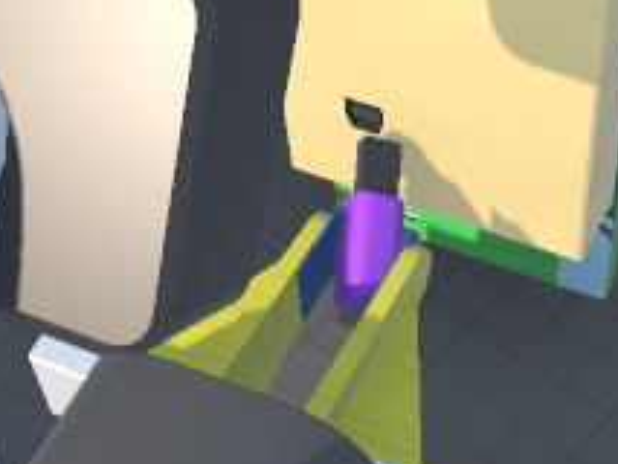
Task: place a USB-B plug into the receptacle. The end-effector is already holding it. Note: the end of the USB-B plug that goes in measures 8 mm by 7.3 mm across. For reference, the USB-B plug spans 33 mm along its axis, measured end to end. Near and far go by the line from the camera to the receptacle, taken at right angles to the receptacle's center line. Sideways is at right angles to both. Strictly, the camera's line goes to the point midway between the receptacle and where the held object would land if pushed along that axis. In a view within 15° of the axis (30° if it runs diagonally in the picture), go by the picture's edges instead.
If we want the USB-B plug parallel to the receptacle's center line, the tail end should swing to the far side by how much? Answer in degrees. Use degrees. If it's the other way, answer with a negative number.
-15
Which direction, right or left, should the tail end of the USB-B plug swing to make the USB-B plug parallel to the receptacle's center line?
Left
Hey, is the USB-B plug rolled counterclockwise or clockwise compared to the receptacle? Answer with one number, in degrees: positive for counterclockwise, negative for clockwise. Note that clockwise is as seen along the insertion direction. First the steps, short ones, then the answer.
Across its leading end, its midline runs from (359, 139) to (395, 148)
Matched to the receptacle, that would run from (358, 143) to (396, 144)
So it's rolled about 32° clockwise
So: -32
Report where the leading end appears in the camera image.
(377, 144)
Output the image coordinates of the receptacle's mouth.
(364, 117)
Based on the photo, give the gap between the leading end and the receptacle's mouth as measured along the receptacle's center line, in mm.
4.4 mm
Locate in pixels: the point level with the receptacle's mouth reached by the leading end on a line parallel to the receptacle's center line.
(386, 129)
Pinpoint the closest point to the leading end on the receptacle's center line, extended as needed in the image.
(355, 131)
